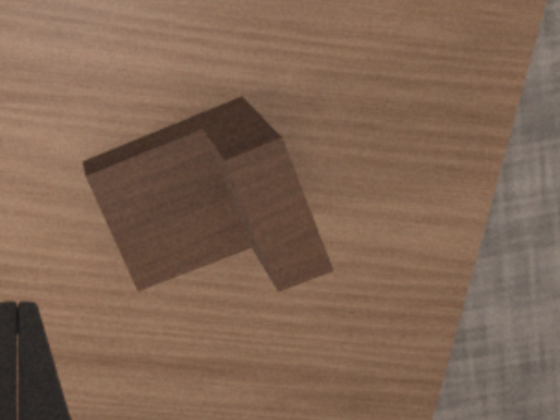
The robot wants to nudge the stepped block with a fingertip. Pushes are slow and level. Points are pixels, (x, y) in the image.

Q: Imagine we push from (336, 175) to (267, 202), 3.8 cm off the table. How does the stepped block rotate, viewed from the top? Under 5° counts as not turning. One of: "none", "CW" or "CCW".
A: none
